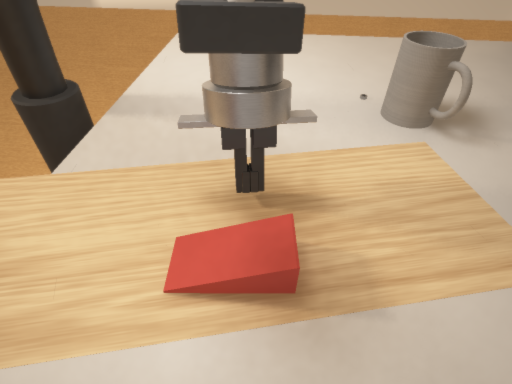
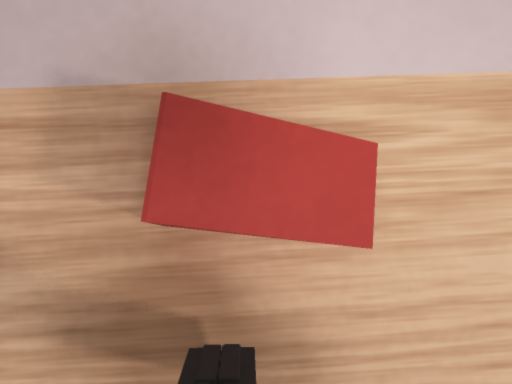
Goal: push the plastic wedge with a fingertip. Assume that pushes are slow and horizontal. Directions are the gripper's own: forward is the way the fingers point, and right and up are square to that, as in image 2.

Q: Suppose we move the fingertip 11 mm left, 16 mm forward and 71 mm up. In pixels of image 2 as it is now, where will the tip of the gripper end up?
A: (200, 195)

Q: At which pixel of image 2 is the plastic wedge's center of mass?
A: (244, 176)

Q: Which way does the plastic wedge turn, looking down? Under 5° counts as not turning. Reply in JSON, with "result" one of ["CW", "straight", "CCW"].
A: {"result": "CW"}
